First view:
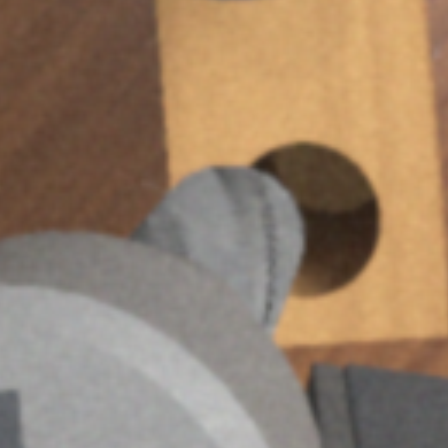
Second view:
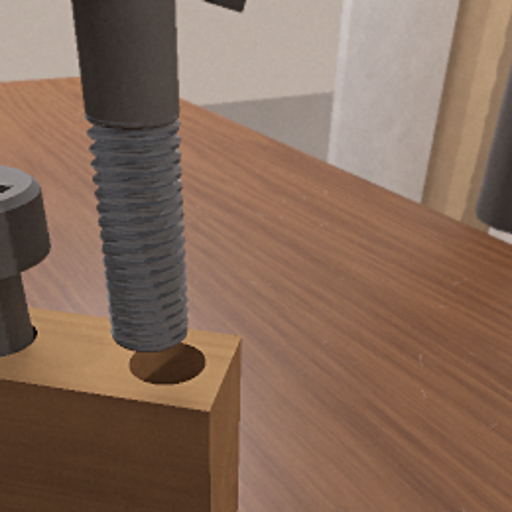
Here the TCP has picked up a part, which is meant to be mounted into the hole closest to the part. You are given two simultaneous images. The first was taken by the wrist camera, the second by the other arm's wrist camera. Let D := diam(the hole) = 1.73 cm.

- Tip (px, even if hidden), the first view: (229, 237)
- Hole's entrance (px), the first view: (304, 219)
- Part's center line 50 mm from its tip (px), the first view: (138, 380)
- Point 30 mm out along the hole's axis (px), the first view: (277, 283)
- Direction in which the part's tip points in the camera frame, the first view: [0.08, 0.05, 1.00]
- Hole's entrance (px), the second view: (167, 362)
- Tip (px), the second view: (150, 333)
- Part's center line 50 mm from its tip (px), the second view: (129, 66)
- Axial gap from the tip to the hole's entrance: 12 mm
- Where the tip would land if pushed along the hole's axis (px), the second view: (154, 379)
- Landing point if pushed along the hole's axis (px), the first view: (242, 216)

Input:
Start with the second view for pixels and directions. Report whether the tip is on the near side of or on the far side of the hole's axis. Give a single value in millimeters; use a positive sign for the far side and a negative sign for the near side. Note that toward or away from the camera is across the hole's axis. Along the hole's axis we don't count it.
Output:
-6

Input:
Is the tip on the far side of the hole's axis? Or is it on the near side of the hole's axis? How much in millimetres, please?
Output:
Near side, 6 mm

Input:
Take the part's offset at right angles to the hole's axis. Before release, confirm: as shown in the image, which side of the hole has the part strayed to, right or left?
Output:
Left

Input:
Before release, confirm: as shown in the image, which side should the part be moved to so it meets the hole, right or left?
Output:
Right
